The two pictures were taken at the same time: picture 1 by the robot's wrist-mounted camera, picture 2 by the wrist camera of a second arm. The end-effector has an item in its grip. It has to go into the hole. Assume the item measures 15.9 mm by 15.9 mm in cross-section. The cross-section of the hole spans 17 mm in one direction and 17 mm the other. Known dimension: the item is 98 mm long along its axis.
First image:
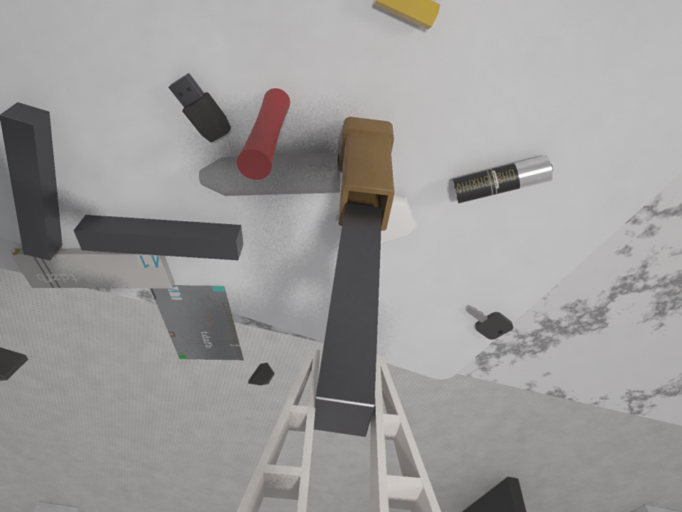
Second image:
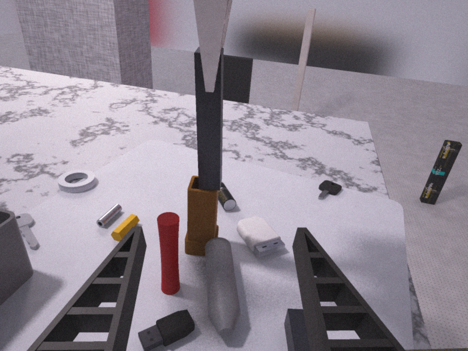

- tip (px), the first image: (361, 220)
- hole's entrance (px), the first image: (365, 209)
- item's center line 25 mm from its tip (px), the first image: (357, 254)
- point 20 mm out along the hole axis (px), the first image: (365, 237)
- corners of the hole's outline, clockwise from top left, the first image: (348, 190), (388, 195), (381, 226), (344, 222)
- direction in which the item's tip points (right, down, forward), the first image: [0.09, -0.62, 0.78]
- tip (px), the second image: (210, 184)
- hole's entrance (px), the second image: (203, 183)
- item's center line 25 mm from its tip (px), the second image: (210, 155)
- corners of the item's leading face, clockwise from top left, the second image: (201, 177), (222, 178), (220, 190), (198, 189)
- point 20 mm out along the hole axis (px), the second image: (204, 160)
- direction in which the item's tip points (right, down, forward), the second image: [-0.03, 0.84, 0.55]
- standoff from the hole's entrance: 0.9 mm
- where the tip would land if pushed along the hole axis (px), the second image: (210, 185)
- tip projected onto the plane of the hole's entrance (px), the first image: (361, 218)

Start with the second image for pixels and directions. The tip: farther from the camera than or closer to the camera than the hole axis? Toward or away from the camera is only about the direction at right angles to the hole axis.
closer

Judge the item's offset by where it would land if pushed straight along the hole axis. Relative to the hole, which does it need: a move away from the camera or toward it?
away

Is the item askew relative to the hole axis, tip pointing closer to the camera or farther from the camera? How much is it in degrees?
2.8 degrees farther

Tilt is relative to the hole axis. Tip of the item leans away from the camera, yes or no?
Yes

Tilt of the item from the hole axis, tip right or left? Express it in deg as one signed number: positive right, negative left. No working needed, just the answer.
2.6

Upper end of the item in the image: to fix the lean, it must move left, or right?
right

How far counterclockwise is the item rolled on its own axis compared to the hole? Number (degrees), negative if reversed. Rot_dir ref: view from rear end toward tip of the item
0.0

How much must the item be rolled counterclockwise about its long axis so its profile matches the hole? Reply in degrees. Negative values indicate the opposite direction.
0.0

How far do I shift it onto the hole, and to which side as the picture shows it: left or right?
5.2 mm to the left

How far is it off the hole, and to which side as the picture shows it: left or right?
5.2 mm to the right
